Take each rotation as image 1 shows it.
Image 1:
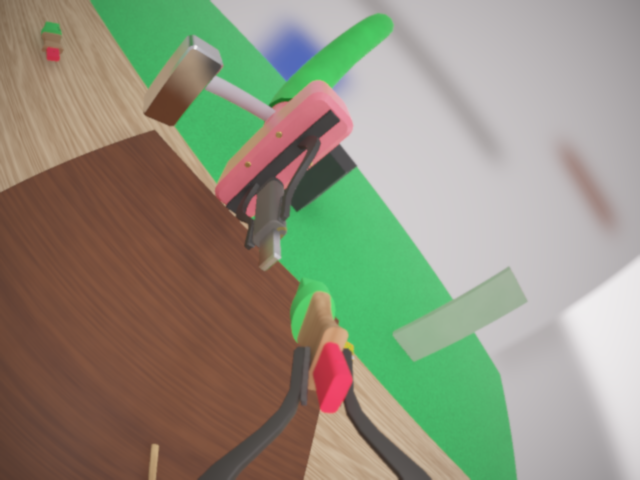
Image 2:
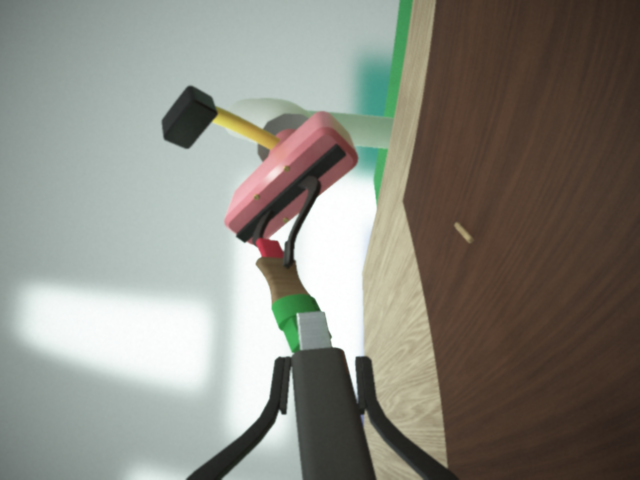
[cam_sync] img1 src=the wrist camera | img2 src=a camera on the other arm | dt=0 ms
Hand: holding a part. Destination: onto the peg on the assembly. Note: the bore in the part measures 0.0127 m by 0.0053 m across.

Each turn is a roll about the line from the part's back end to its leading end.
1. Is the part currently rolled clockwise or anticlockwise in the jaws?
clockwise

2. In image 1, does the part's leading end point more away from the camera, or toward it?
away
